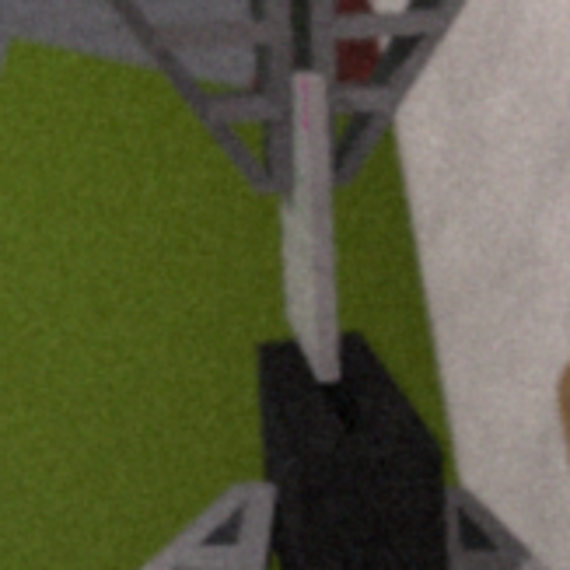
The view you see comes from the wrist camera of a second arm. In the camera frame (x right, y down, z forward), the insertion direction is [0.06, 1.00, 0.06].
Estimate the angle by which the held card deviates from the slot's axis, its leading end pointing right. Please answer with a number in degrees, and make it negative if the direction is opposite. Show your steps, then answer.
Leading end at (310, 345)
30 mm back along its center line: (298, 87)
If it were straight, that would be at (295, 87)
The difference has a component of 2.9 px right
At about 8.79 px/mm, that's 2.9 / 8.79 = 0.3 mm
Its rear end leans asin(0.3 / 30) = 1° that way, so its leading end points left
Final answer: -1
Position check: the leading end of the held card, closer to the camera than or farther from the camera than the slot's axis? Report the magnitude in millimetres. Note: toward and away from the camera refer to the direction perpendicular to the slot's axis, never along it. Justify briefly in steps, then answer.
Leading end at (310, 345), slot at (335, 385)
Gap along the axis ≈ 2.5 mm
Pushed straight in, it lands at (311, 366)
Its miss has a component of 20.4 px farther from the camera
Scale that way ≈ 3.21 px/mm
Offset = 20.4 / 3.21 = 6.4 mm
Final answer: farther, 6.4 mm
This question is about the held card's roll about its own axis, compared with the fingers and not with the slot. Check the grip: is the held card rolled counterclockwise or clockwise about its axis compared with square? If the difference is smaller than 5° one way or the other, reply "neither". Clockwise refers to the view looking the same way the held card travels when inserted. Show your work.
Across its leading end, its midline runs from (301, 346) to (319, 344)
Square in the fingers, that would run from (301, 346) to (319, 344)
So it's rolled about 0°
Final answer: neither
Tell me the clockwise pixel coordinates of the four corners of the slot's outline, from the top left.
(305, 350), (327, 348), (372, 428), (345, 431)
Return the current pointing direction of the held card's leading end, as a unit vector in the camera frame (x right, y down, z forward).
[0.04, 1.00, 0.06]
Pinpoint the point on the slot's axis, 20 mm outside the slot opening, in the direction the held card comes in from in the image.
(325, 204)
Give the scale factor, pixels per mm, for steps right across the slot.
9.1
